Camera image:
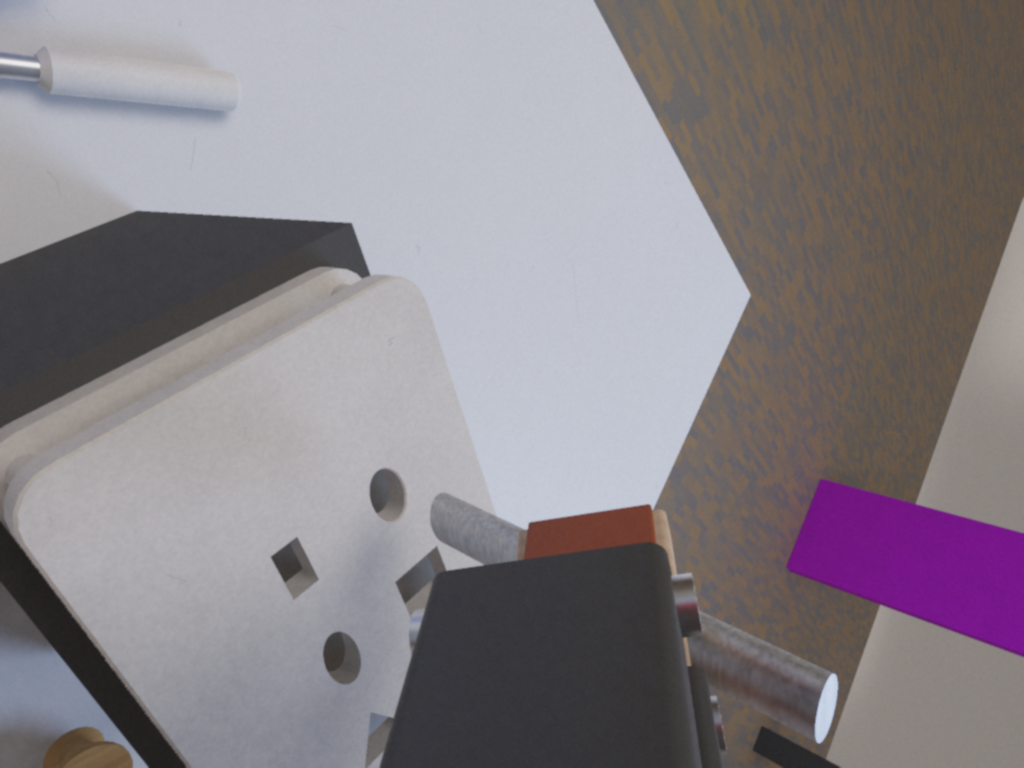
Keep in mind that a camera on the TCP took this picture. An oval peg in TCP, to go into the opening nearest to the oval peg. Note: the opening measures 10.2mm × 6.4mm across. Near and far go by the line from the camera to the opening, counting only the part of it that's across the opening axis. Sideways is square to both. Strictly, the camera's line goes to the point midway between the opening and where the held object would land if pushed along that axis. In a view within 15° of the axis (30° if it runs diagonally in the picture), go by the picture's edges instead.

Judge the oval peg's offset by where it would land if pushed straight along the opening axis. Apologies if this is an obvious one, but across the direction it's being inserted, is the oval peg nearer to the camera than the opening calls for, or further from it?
nearer

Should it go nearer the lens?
No

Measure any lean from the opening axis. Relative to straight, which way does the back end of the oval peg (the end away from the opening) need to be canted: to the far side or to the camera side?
Camera side

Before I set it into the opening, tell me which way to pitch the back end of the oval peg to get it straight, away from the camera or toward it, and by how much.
Toward the camera by 4°

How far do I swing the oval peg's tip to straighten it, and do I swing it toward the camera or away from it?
4°, away from the camera

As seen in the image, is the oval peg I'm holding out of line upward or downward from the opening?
upward
